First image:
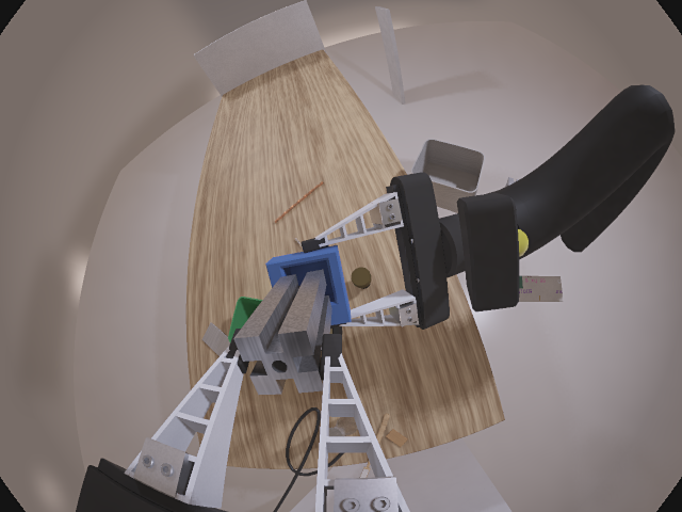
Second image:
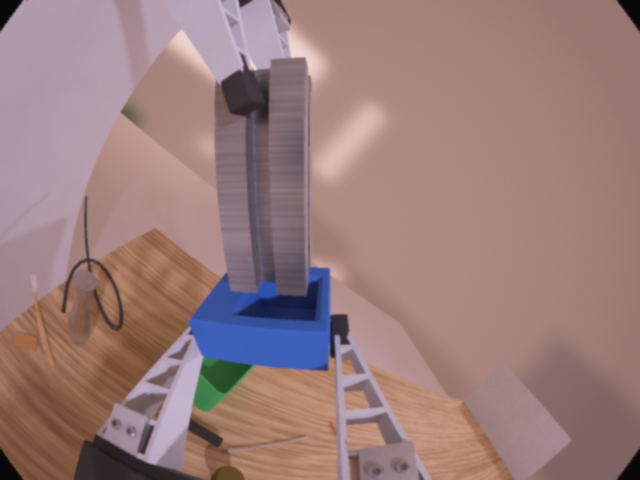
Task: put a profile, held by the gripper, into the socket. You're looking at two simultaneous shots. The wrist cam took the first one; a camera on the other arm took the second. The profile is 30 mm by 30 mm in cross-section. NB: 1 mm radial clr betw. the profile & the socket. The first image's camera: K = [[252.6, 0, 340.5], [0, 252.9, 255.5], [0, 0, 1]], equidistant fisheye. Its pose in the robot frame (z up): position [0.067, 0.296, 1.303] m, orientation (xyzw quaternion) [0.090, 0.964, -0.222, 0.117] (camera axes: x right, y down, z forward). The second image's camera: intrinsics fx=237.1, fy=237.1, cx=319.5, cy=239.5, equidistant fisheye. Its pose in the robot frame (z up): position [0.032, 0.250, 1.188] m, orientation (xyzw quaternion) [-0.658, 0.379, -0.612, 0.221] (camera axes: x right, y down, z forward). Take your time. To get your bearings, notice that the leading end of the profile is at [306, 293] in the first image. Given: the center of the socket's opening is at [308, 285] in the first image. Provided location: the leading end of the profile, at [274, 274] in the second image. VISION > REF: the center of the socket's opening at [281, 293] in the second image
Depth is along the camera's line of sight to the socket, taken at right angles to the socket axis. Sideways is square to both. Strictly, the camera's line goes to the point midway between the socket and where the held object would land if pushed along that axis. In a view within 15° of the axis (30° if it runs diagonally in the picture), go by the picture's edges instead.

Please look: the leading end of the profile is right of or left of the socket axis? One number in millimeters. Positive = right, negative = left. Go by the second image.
-2.2

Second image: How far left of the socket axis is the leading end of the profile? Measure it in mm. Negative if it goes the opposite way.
2.2

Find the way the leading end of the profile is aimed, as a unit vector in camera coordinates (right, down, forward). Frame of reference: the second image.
[-0.01, 0.94, 0.35]

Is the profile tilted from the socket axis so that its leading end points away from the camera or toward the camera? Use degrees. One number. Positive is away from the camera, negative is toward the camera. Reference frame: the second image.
0

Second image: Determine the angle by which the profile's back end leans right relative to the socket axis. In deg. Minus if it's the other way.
0

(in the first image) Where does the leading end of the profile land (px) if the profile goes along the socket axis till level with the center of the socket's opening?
[308, 289]

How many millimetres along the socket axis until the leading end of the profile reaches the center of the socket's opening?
8.7 mm

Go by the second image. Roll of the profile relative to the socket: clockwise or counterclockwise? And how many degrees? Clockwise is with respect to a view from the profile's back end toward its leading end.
0 deg

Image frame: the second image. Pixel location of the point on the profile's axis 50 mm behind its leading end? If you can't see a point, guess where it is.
[269, 155]

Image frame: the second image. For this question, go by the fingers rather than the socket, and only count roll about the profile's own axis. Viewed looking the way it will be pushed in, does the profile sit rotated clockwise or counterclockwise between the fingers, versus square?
counterclockwise

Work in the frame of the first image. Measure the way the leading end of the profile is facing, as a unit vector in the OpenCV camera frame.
[0.01, -0.22, 0.98]

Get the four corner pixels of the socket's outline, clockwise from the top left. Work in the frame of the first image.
[282, 268], [326, 260], [335, 302], [293, 309]

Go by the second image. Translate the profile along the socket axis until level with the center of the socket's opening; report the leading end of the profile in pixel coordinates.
[276, 291]
